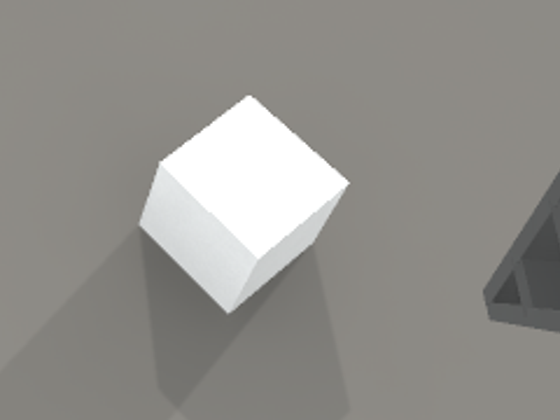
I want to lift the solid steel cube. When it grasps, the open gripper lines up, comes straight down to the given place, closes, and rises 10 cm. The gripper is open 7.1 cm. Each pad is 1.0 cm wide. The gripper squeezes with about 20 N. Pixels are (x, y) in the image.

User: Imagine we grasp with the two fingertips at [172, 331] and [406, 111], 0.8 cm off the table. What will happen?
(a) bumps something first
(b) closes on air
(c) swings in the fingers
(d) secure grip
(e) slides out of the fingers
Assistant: d
